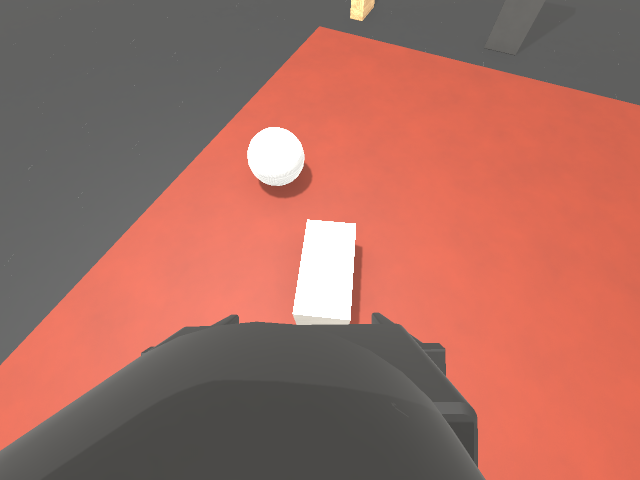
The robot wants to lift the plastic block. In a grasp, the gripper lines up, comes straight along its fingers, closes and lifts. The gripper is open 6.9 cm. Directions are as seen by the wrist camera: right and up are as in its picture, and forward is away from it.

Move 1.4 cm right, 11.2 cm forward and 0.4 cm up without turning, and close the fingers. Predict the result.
The fingers miss it, and close on air.

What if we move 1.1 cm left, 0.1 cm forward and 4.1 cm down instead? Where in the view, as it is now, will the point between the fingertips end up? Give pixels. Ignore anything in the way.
(283, 399)

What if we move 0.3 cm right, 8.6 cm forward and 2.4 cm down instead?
(314, 321)
